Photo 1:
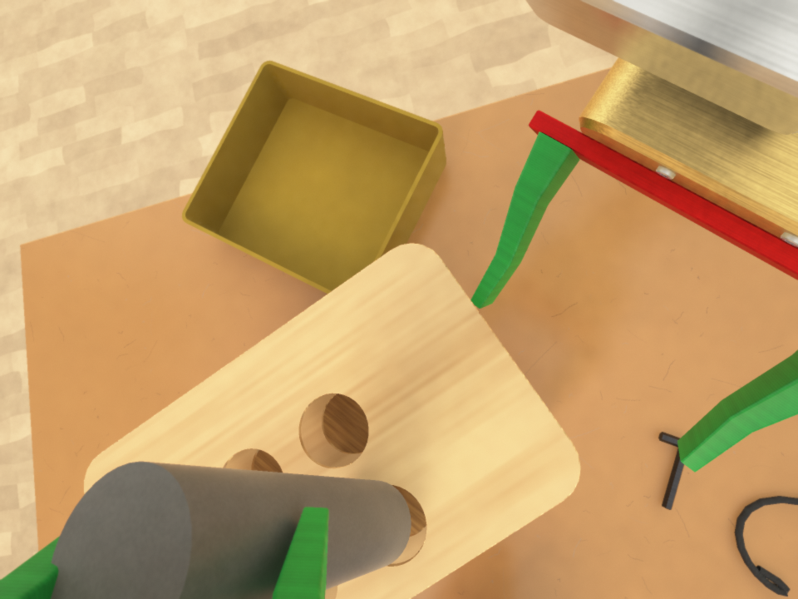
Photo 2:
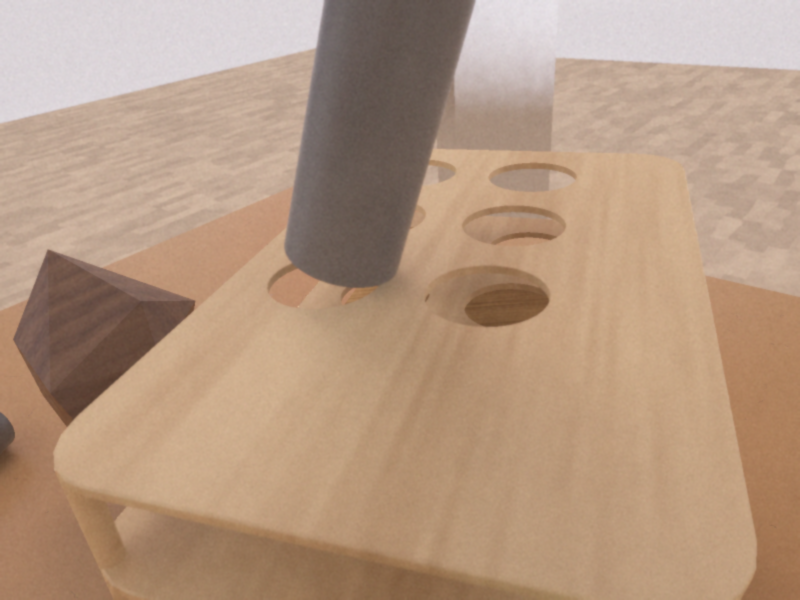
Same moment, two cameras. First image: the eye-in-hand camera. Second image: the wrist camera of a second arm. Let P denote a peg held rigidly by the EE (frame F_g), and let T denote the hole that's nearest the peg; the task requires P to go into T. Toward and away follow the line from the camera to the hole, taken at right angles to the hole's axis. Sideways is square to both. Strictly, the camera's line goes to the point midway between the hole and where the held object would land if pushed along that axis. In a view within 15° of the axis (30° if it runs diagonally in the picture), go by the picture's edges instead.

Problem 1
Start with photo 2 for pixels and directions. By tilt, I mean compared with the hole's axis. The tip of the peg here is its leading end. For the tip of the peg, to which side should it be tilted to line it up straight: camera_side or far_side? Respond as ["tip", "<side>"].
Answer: ["tip", "camera_side"]
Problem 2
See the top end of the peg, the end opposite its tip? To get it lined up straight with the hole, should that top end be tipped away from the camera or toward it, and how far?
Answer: Away from the camera, 8 degrees.
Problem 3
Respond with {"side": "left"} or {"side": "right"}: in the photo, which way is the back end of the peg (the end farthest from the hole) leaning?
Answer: {"side": "right"}
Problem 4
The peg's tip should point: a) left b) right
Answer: b
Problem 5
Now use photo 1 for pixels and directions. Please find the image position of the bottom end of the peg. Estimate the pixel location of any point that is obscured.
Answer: [373, 522]
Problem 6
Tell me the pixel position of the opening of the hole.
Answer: [388, 524]
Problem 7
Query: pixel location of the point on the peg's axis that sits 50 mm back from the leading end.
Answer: [293, 533]
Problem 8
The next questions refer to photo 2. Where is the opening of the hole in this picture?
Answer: [325, 279]
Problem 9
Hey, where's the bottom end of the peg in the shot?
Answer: [342, 253]
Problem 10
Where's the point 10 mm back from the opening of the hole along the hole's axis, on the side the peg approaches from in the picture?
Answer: [319, 240]
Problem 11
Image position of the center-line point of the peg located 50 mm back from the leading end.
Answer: [393, 27]
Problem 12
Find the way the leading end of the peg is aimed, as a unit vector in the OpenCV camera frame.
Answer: [-0.24, 0.79, 0.57]
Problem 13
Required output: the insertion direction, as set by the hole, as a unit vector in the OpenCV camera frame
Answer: [0.07, 0.86, 0.50]
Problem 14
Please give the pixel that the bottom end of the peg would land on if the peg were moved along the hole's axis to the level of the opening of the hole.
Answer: [345, 277]
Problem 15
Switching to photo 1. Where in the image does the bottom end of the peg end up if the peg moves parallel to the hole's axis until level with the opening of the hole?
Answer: [377, 516]
